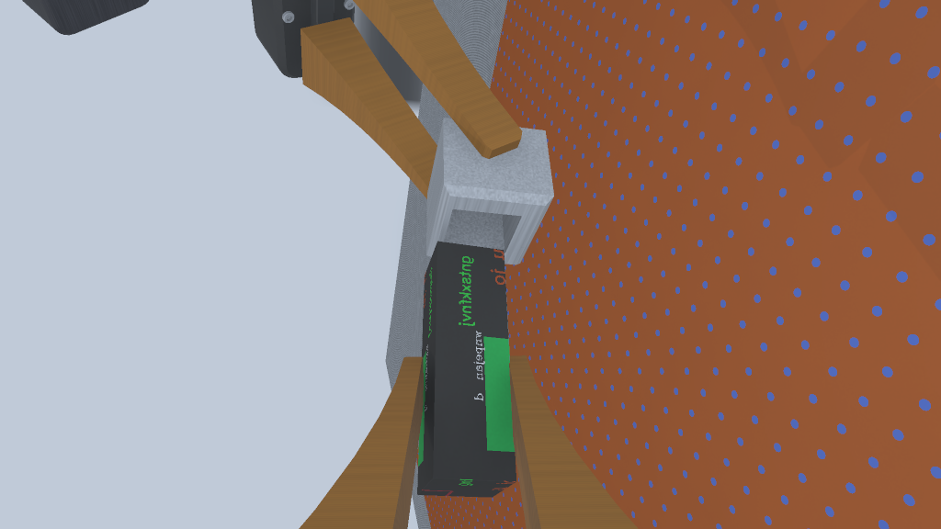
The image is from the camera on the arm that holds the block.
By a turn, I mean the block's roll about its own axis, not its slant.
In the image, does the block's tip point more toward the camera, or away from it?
Away
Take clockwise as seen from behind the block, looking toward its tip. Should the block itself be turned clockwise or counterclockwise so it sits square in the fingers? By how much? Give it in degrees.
Counterclockwise, 15°
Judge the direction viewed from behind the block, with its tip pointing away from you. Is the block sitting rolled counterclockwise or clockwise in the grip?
Clockwise
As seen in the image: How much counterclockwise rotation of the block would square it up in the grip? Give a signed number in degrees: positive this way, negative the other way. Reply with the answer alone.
15
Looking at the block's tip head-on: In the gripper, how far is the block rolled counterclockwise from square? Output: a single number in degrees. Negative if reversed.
15
